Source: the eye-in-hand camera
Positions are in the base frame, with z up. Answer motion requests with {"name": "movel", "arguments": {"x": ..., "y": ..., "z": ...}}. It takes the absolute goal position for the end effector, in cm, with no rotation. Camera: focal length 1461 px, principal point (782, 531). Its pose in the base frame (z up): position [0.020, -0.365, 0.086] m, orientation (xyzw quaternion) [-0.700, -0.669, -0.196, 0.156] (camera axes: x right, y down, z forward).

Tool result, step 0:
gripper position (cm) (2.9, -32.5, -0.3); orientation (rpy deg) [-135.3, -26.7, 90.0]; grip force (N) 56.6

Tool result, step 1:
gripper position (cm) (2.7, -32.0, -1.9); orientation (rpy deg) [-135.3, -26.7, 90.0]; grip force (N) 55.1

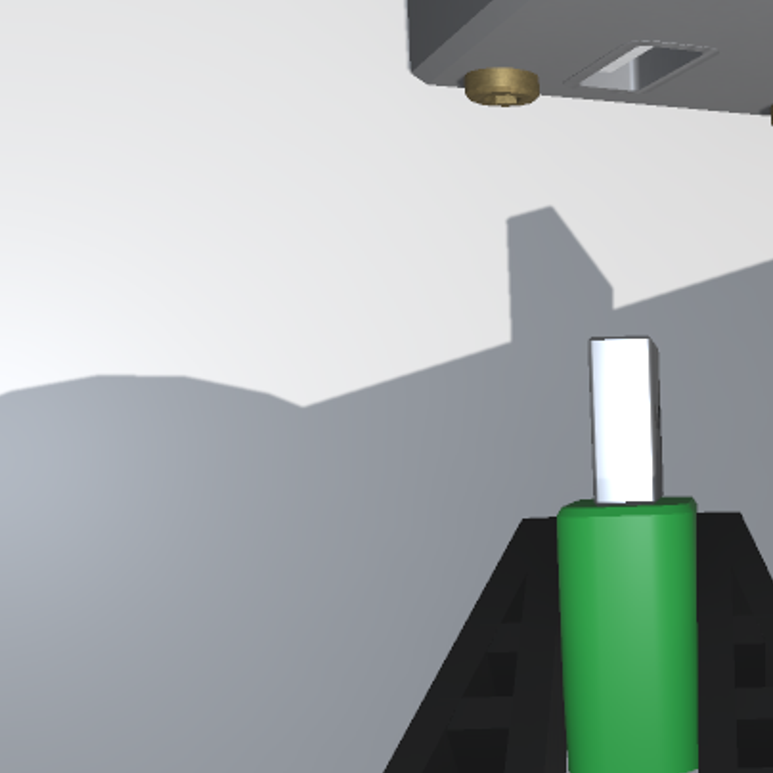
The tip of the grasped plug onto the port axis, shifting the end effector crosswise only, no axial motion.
{"name": "movel", "arguments": {"x": 2.7, "y": -31.8, "z": -2.0}}

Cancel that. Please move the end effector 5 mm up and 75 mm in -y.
{"name": "movel", "arguments": {"x": 2.7, "y": -39.5, "z": -1.4}}

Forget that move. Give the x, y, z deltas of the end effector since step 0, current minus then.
(-0.2, 0.5, -1.6)
